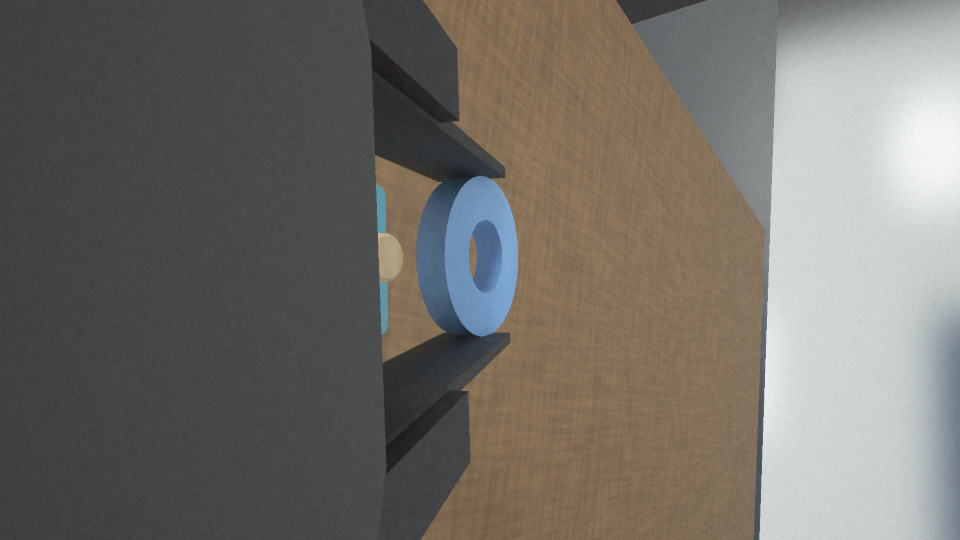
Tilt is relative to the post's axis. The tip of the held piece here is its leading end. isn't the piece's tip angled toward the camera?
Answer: yes
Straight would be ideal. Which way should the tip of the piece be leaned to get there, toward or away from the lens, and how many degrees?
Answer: Away from the lens, 11°
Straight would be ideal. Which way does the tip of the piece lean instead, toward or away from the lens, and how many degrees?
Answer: Toward the lens, 11°
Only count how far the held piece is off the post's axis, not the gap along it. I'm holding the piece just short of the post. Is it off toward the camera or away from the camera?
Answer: It's off away from the camera.
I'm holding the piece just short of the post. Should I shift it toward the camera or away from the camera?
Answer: I should shift it toward the camera.
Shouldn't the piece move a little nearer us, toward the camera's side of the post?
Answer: Yes
